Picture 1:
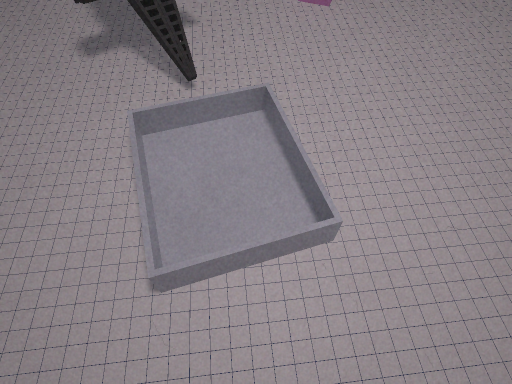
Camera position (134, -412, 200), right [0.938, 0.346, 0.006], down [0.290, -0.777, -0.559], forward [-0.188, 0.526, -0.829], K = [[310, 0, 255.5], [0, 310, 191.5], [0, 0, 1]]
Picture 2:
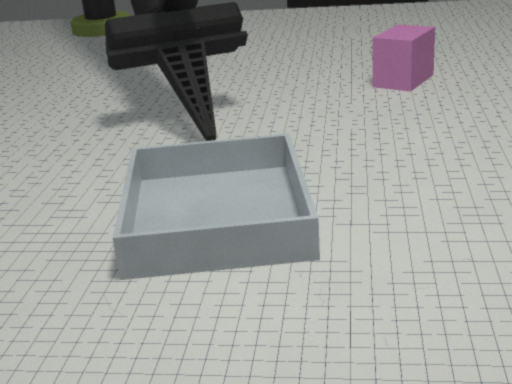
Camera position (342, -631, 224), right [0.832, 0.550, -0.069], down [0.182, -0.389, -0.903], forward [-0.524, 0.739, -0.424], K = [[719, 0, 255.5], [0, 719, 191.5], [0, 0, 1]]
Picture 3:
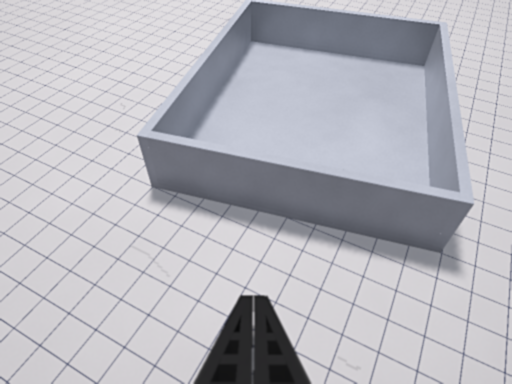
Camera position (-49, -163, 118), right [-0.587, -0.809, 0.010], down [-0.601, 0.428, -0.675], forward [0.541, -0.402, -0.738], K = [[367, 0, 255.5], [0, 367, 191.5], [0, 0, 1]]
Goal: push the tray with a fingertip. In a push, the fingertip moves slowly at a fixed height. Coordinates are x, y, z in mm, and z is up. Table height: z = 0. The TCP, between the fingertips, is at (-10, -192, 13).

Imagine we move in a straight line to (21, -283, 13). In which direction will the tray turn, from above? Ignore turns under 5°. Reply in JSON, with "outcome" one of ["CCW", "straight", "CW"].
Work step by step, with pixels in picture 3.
The push goes from (253, 307) to (378, 140).
In picture 3, it goes mostly up.
The center of mass is at (317, 102). Projected to the push's height, it's at (319, 95).
The push's line passes right of the center of mass.
Pushing up, right of the center of mass, turns it counterclockwise.
Answer: {"outcome": "CCW"}

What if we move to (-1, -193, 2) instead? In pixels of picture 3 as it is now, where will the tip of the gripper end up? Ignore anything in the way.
(239, 298)

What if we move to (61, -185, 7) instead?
(137, 188)
